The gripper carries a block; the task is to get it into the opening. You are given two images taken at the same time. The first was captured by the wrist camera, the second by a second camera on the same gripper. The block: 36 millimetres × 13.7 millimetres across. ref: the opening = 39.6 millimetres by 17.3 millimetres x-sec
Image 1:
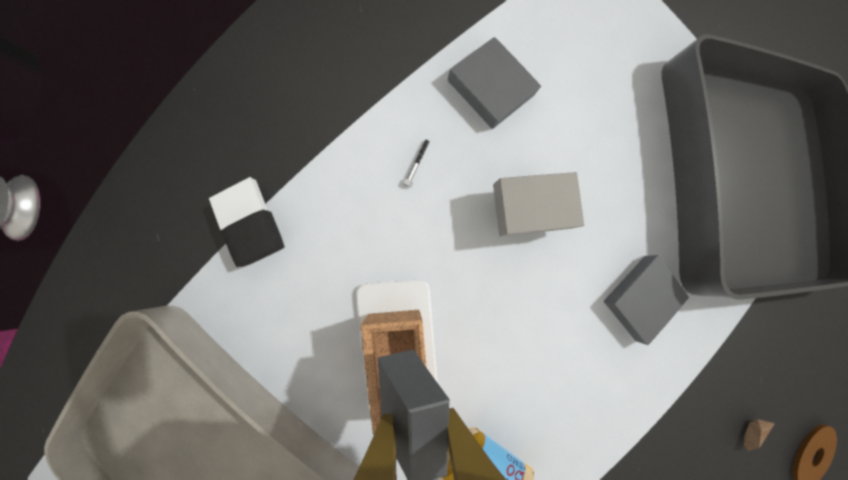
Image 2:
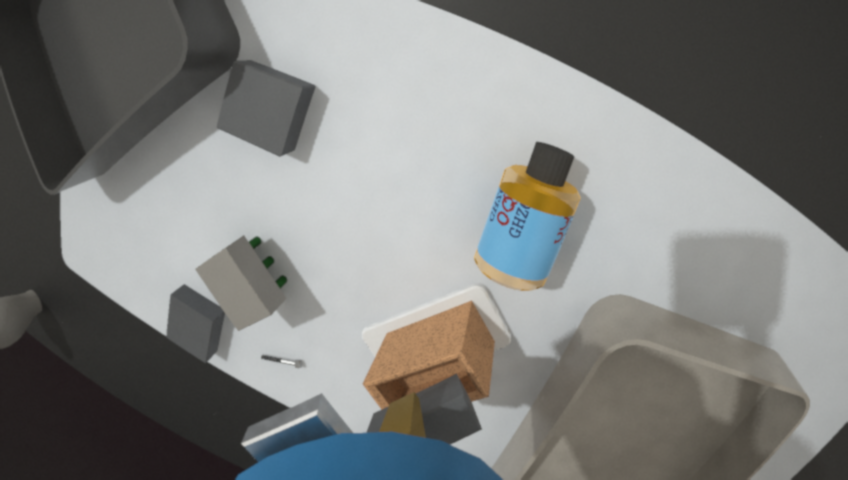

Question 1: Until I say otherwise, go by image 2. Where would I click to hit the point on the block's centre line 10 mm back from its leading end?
(422, 416)
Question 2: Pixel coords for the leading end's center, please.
(422, 408)
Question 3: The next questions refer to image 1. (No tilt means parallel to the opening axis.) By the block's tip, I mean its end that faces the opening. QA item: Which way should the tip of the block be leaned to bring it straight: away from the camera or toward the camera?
The tip should be leaned 20° away from the camera.
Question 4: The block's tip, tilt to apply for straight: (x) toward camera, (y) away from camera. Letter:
y
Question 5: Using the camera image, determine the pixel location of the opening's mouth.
(397, 379)
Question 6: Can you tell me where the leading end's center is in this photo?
(396, 391)
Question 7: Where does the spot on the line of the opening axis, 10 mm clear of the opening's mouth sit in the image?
(396, 386)
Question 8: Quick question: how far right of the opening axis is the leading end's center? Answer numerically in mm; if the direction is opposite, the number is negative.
0.2
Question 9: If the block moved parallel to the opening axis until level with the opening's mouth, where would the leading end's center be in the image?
(397, 384)
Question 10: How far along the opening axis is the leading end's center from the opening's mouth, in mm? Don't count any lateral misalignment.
10.7 mm
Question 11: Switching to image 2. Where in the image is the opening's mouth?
(423, 391)
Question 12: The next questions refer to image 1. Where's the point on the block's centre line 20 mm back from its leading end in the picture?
(415, 424)
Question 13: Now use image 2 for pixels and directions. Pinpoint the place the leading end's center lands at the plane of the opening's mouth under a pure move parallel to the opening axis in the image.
(427, 390)
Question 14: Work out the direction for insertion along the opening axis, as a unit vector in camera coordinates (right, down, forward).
[0.20, -0.37, 0.91]
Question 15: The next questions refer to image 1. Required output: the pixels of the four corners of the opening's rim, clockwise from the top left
(370, 333), (414, 329), (422, 423), (380, 426)
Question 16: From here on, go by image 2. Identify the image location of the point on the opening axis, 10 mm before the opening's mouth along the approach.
(418, 408)
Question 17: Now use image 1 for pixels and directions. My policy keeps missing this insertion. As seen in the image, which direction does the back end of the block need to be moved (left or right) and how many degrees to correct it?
Left, 21 degrees
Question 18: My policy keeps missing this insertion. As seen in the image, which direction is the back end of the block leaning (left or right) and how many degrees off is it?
Right, 21 degrees
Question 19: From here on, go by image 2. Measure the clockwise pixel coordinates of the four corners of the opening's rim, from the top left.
(373, 388), (457, 362), (476, 393), (394, 416)
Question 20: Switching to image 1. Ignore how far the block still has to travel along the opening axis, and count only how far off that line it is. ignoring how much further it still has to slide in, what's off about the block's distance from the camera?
it's too far
